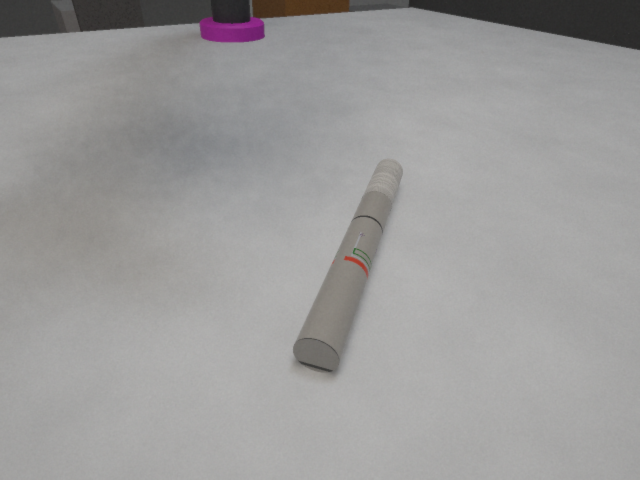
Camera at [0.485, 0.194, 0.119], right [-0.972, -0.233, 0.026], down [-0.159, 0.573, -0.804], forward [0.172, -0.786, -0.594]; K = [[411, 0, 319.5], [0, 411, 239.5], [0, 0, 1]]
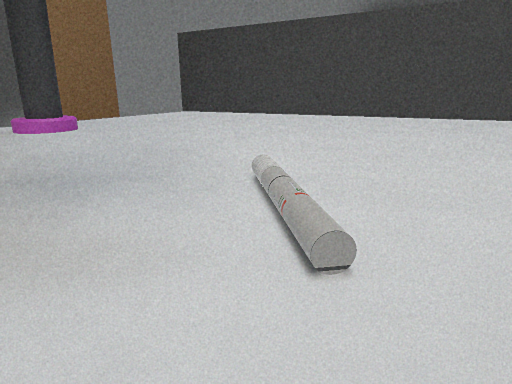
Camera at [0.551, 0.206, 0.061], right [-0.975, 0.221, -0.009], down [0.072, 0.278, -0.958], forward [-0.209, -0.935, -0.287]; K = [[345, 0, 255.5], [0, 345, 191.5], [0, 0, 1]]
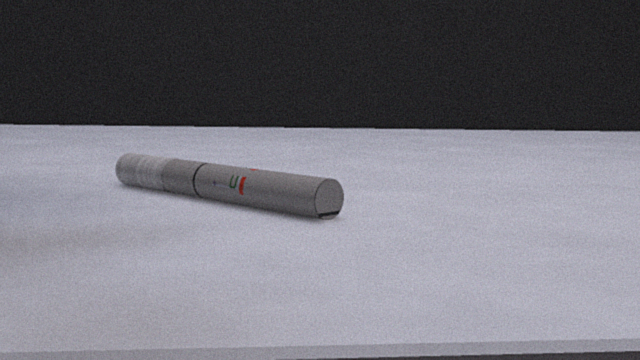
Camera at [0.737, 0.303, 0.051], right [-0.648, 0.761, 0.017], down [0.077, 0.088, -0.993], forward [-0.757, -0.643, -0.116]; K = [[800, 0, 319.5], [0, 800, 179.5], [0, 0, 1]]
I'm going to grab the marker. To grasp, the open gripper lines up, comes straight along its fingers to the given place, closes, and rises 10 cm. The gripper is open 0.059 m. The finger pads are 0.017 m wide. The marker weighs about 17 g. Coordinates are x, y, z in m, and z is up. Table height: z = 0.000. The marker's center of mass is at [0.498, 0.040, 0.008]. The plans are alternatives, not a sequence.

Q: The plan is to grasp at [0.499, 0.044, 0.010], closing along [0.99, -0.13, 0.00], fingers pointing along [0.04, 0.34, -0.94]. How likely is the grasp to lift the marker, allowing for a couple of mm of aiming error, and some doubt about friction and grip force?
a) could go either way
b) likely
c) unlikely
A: b

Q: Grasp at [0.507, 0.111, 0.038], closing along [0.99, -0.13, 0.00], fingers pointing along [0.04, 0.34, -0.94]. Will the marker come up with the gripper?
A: No

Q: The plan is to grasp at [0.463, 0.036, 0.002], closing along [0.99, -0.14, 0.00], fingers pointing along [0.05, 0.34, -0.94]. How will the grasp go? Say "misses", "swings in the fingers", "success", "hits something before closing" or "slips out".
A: hits something before closing

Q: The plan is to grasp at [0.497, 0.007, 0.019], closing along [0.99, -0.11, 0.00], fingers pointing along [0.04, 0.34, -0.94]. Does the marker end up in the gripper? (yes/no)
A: no

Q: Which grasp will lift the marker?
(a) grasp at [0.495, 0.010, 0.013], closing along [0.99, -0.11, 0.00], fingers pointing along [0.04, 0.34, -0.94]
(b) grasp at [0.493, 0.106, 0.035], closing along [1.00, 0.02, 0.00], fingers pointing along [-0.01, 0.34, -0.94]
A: (a)

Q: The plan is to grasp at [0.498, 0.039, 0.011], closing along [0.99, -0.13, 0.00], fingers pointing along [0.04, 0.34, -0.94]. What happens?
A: It's held firmly, and lifts cleanly.

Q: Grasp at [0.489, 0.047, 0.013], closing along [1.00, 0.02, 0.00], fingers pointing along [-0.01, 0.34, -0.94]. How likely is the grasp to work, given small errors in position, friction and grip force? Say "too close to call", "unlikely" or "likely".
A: too close to call
